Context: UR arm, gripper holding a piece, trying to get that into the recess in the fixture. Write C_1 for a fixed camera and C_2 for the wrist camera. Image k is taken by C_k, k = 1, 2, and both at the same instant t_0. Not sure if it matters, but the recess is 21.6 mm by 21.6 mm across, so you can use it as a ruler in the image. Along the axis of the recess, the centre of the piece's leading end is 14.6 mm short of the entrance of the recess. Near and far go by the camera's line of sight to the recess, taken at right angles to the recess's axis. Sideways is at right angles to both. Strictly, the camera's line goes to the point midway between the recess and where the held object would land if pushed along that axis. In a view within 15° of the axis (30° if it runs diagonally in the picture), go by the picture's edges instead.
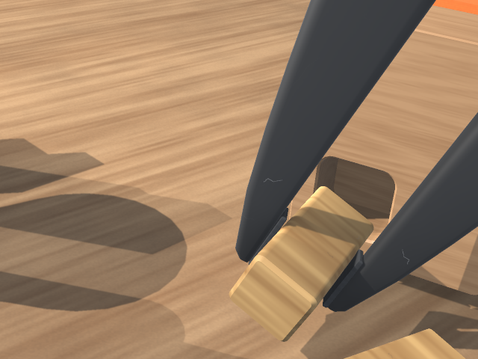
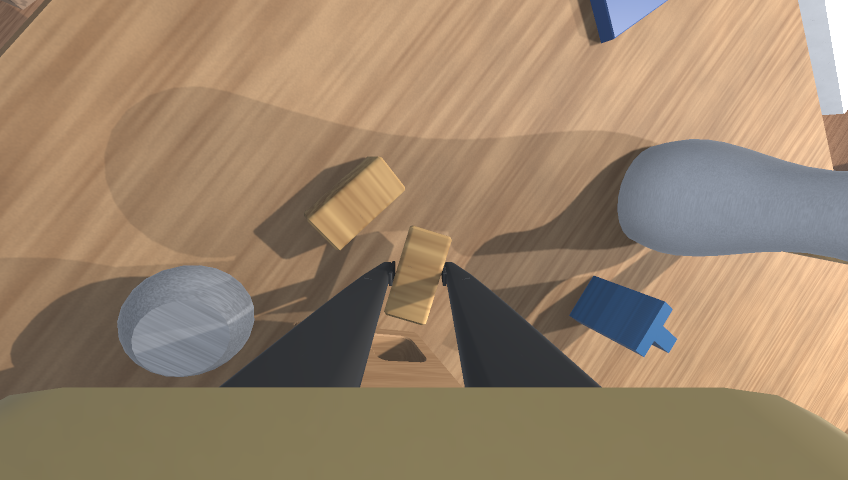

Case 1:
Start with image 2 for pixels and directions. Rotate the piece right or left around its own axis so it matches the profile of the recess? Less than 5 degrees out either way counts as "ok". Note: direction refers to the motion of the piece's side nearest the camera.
right
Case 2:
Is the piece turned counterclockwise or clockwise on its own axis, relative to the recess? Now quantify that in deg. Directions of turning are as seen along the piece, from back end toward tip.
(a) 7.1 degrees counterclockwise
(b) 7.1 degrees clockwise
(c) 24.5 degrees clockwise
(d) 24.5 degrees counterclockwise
c
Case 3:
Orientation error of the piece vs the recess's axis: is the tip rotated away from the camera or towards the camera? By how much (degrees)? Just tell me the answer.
4.0 degrees towards
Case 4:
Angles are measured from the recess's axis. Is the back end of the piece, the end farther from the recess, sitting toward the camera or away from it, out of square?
Away from it
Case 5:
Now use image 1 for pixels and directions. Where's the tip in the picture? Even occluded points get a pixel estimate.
(333, 224)
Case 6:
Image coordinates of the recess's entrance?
(352, 200)
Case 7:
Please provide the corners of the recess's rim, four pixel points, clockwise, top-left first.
(321, 154), (397, 176), (383, 245), (310, 222)
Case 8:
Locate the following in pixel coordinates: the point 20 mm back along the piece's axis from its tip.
(301, 263)
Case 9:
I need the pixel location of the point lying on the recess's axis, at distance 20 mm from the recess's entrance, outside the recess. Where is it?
(326, 233)
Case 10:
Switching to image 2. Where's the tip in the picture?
(404, 314)
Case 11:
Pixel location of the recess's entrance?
(395, 347)
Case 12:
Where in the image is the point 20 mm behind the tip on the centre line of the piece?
(418, 269)
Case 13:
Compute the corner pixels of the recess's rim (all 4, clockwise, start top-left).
(364, 333), (408, 336), (428, 361), (379, 359)
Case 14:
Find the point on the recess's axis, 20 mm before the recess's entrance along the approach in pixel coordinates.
(408, 303)
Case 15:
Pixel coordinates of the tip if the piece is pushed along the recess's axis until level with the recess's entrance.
(395, 346)
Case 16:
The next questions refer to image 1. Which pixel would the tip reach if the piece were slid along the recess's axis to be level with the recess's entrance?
(352, 201)
